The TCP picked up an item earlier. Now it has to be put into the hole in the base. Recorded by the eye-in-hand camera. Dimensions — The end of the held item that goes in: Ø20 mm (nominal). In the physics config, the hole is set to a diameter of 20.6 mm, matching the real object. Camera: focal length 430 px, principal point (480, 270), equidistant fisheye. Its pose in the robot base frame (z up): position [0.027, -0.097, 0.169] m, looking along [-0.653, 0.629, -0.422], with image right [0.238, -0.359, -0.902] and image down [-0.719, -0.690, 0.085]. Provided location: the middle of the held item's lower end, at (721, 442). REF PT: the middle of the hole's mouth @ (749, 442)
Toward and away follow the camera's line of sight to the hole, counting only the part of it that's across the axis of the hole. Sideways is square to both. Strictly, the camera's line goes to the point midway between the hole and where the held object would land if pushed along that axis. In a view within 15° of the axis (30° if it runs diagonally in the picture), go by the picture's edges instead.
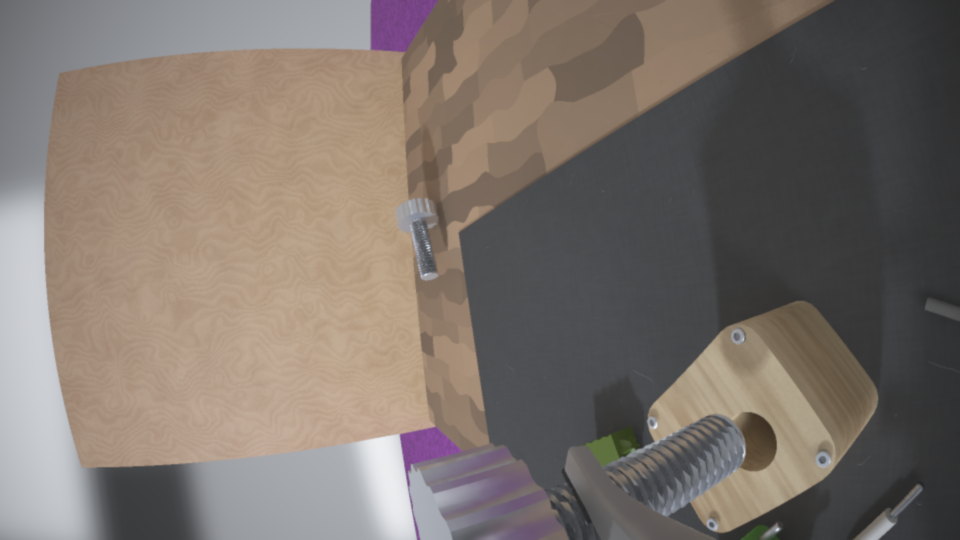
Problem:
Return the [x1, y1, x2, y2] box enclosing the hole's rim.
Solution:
[724, 411, 777, 471]
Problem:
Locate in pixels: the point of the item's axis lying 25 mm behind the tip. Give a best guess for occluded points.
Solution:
(663, 477)
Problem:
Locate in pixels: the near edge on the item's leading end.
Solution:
(739, 429)
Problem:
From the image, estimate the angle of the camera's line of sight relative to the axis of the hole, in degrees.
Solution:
37.4
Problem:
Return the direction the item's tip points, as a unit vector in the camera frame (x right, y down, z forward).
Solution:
[0.92, -0.13, 0.38]
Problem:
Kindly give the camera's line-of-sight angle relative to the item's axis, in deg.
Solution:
44.1
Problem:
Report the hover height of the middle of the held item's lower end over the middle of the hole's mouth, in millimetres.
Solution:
13.3
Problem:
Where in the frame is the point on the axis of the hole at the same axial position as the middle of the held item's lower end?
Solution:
(727, 458)
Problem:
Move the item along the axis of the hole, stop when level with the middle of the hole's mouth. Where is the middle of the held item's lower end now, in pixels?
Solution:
(743, 428)
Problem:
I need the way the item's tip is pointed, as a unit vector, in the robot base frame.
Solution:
[0.06, 0.00, -1.00]
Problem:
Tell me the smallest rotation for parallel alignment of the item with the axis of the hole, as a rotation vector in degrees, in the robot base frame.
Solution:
[0, 4, 0]
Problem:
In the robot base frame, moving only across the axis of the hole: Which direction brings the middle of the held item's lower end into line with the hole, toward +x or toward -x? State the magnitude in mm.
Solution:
1.1 mm -x
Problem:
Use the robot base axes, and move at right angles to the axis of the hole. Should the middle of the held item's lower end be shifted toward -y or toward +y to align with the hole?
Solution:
-y
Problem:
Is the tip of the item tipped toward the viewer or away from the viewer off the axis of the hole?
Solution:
toward
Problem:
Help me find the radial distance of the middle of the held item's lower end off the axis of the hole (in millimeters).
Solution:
5.1
